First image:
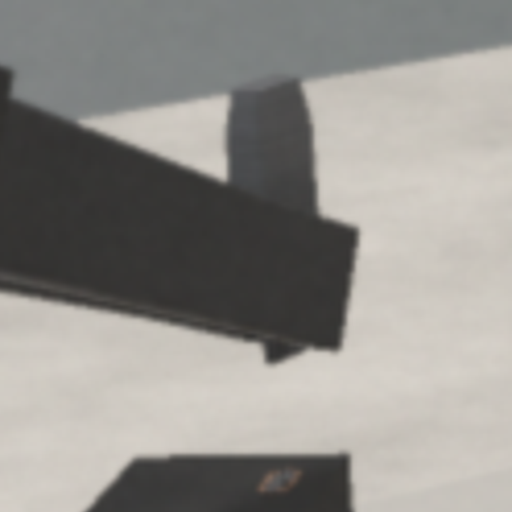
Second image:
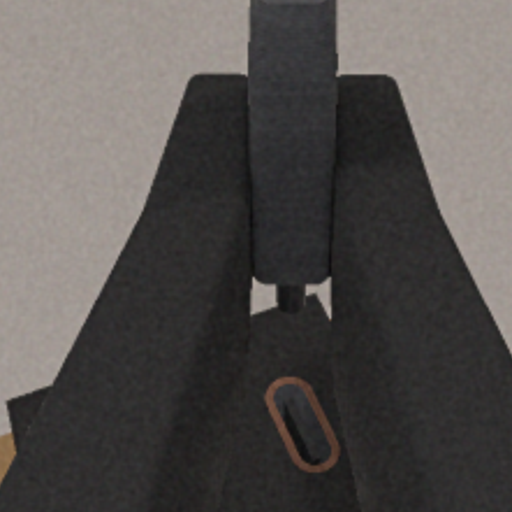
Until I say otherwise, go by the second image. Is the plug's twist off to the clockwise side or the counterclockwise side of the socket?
clockwise
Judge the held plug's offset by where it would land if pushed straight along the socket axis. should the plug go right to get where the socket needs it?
yes
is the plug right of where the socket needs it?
no
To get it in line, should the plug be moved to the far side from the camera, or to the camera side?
To the camera side, 4.8 mm.
